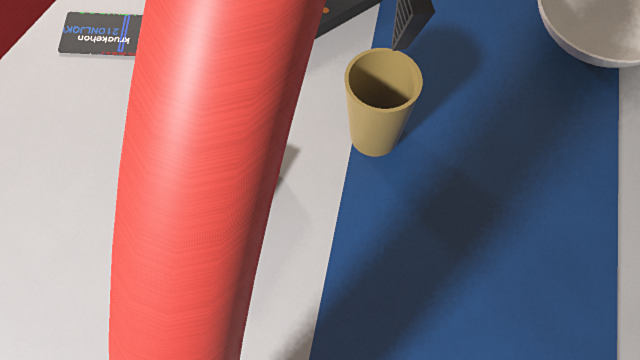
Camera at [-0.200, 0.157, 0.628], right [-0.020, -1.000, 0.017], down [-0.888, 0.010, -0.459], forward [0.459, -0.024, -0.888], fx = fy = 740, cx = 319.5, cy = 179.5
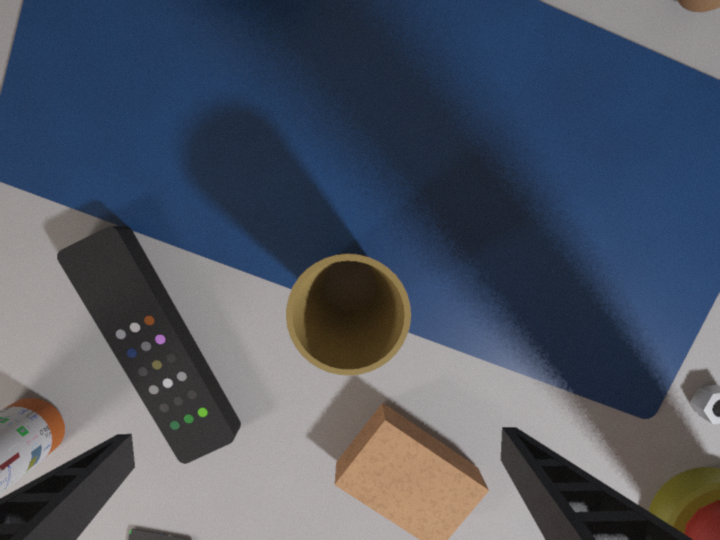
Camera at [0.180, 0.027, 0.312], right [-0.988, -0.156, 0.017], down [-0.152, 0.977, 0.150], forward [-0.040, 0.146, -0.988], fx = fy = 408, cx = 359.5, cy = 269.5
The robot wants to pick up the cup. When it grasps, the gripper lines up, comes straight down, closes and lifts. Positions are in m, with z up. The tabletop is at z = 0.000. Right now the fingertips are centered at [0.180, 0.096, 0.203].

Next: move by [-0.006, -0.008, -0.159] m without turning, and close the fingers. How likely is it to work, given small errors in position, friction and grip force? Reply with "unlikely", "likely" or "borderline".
likely

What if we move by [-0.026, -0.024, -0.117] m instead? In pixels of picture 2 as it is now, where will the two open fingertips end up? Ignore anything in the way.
[293, 295] and [479, 293]

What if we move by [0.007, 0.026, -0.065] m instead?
[189, 415] and [422, 411]

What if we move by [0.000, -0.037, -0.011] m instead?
[162, 315] and [513, 310]
